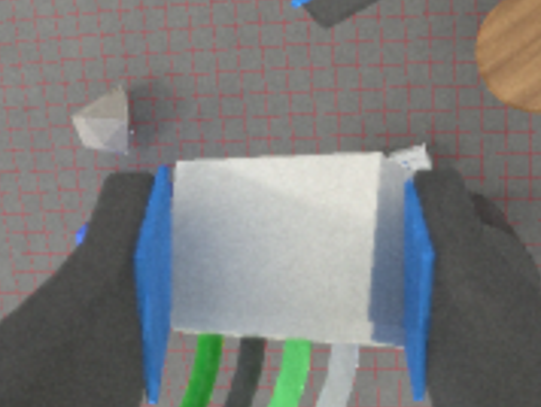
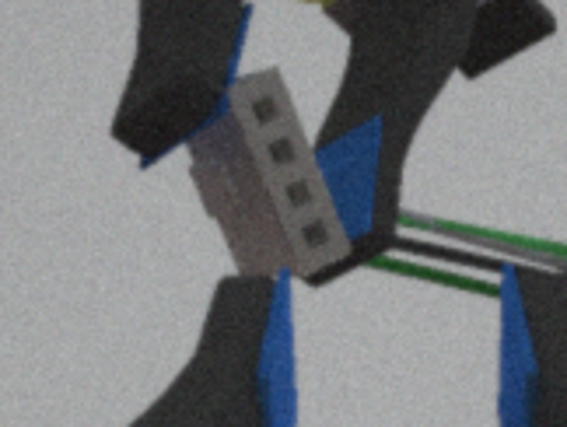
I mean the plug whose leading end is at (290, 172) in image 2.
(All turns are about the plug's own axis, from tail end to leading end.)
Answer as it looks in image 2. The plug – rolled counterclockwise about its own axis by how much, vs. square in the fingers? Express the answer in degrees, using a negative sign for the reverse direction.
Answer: -31.8
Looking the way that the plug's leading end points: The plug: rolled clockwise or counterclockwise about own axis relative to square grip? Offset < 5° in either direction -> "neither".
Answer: Counterclockwise
